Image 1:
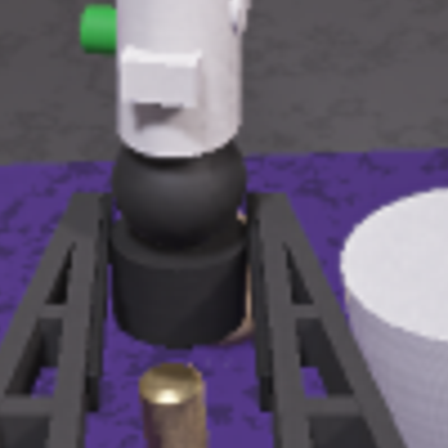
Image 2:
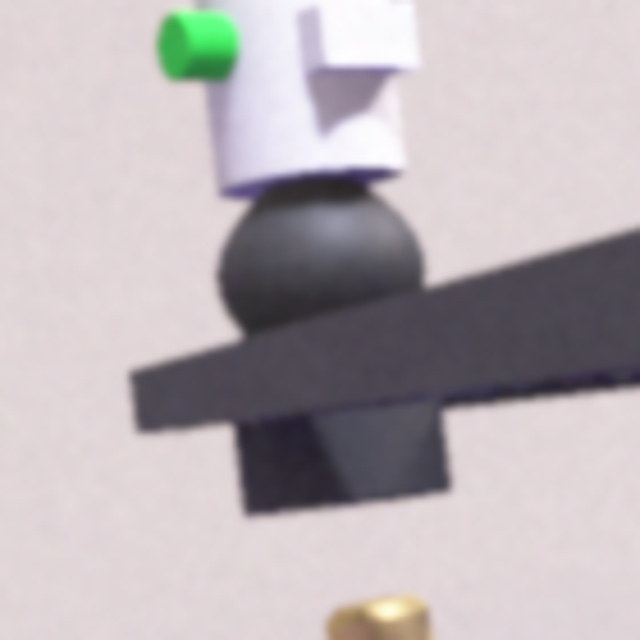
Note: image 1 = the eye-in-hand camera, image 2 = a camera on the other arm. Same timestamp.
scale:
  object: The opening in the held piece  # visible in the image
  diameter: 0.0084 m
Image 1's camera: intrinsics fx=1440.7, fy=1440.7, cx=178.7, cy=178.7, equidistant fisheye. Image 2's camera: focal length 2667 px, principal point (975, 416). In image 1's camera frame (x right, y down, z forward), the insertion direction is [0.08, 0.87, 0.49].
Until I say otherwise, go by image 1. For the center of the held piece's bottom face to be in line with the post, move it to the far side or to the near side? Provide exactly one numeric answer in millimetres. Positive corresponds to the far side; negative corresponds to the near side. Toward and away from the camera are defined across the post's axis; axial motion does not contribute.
-2.8
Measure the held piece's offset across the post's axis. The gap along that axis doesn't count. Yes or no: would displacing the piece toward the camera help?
Yes
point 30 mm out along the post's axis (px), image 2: (314, 216)
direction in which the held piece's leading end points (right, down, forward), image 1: [0.00, 0.88, 0.47]
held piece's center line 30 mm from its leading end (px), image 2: (304, 125)
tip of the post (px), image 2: (374, 602)
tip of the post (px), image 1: (169, 377)
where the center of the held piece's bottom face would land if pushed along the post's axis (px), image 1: (184, 361)
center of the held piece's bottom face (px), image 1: (179, 312)
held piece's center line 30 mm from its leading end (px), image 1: (179, 86)
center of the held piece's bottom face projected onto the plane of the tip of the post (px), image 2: (364, 600)
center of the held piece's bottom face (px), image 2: (349, 505)
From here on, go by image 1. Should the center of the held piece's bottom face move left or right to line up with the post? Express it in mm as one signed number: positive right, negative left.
-2.0
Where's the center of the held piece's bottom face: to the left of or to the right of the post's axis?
right
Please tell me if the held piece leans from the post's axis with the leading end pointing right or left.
left
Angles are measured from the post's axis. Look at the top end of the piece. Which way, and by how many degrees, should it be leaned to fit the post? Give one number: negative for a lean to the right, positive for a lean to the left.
+4.7°
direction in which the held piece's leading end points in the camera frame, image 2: [0.12, 0.99, -0.02]
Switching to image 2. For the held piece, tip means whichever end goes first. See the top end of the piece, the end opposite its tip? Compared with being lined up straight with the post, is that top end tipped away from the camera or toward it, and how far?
Away from the camera, 4.5 degrees.
